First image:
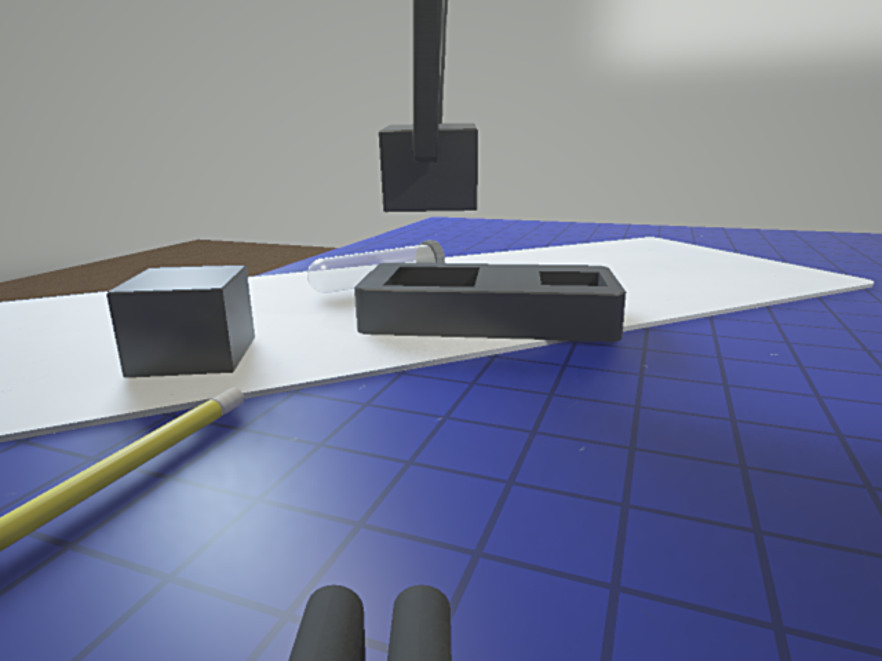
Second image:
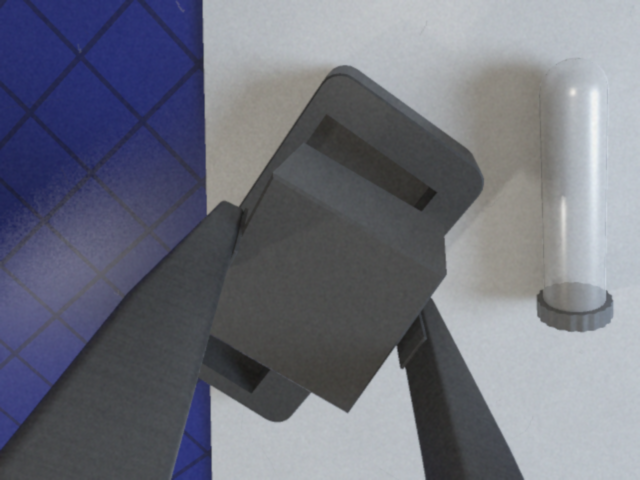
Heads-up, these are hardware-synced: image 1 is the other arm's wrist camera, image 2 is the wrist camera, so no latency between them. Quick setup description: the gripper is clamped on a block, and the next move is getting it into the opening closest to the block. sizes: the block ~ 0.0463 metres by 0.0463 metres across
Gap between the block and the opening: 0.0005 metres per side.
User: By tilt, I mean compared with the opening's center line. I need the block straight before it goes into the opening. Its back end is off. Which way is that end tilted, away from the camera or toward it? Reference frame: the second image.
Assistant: Toward the camera.

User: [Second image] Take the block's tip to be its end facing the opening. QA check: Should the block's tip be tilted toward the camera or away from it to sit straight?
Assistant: The tip should be tilted 1.8° toward the camera.

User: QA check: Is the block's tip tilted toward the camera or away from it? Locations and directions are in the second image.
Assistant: The tip is tilted 1.8° away from the camera.

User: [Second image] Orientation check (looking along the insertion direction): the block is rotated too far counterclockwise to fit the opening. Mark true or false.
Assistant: True

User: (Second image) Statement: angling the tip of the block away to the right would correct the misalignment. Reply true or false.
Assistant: false

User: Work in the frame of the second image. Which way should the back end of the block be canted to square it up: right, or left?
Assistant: It should be canted right.

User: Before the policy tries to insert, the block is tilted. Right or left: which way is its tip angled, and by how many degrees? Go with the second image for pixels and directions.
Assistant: Right, 4.0 degrees
